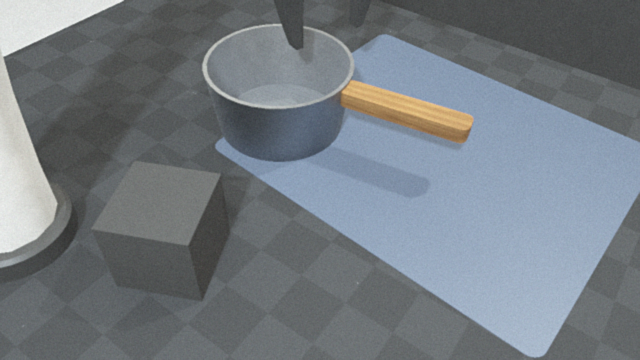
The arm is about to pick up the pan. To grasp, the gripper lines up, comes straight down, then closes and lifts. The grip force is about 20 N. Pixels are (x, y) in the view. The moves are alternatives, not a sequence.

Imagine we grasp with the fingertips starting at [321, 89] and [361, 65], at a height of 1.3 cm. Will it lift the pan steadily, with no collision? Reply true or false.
true

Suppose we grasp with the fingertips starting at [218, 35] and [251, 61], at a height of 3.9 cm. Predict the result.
It's held firmly, and lifts cleanly.
